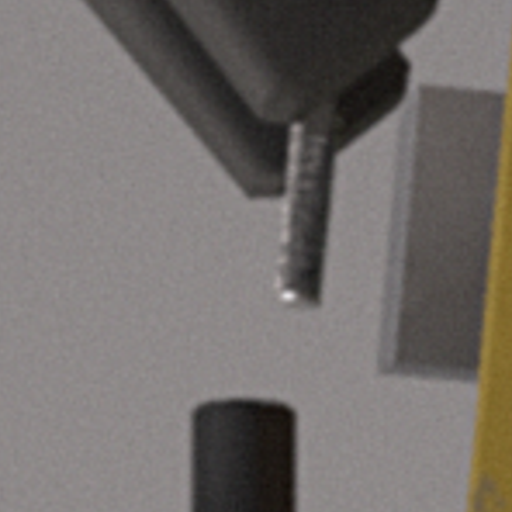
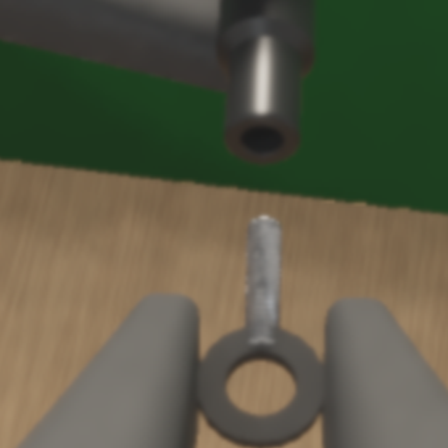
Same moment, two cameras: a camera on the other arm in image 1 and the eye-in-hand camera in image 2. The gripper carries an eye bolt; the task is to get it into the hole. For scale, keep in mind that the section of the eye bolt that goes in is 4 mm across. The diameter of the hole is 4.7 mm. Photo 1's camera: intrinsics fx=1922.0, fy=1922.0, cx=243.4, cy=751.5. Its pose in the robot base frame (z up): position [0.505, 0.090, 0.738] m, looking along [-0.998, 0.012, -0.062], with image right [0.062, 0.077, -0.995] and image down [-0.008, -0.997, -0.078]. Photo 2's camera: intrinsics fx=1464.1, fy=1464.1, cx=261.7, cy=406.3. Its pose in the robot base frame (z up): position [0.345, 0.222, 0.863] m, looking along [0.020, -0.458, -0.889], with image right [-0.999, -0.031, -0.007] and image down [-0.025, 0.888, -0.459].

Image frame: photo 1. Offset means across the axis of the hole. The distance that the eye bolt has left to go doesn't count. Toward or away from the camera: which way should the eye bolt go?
Toward the camera
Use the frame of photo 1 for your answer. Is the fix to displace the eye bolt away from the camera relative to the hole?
No
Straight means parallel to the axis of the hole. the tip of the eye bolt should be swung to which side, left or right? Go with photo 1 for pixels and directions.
right
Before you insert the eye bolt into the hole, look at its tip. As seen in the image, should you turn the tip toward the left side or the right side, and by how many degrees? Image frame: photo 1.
The right side, 6 degrees
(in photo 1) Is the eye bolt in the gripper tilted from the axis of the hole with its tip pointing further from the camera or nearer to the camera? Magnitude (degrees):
1° nearer
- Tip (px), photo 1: (297, 303)
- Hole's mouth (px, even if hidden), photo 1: (243, 407)
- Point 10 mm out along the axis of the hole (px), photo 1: (243, 284)
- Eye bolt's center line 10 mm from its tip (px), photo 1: (311, 182)
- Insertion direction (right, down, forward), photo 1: [0.00, 1.00, -0.01]
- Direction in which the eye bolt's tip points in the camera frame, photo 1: [-0.11, 0.99, -0.02]
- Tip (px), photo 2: (264, 226)
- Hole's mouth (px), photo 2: (262, 141)
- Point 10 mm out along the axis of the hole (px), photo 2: (259, 210)
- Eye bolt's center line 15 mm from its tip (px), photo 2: (261, 345)
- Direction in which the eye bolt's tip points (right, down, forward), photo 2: [0.02, -0.90, 0.43]
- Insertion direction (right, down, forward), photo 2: [0.03, -0.85, 0.53]
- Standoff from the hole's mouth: 8.6 mm
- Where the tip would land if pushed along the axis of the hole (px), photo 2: (267, 167)
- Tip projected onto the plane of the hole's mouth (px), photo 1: (298, 409)
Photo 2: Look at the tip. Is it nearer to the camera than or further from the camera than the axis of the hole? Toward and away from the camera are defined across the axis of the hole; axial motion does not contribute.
Further
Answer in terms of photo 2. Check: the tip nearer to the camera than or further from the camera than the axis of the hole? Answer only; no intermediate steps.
Further
